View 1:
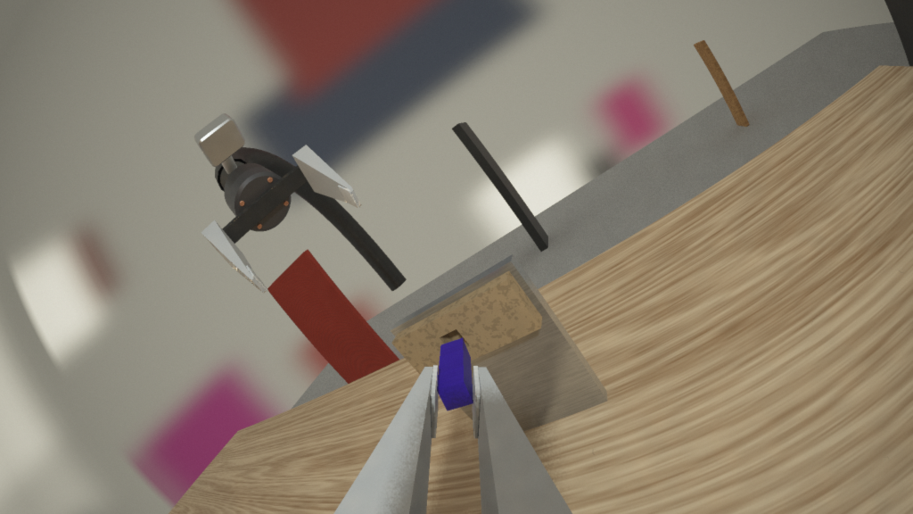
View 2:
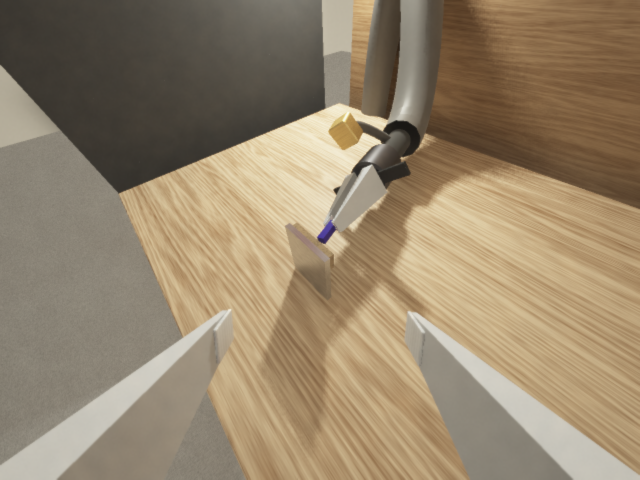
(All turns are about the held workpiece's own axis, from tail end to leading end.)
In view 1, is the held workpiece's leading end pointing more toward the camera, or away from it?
Away
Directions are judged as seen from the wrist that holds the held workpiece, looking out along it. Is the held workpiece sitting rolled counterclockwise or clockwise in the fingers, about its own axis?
Counterclockwise
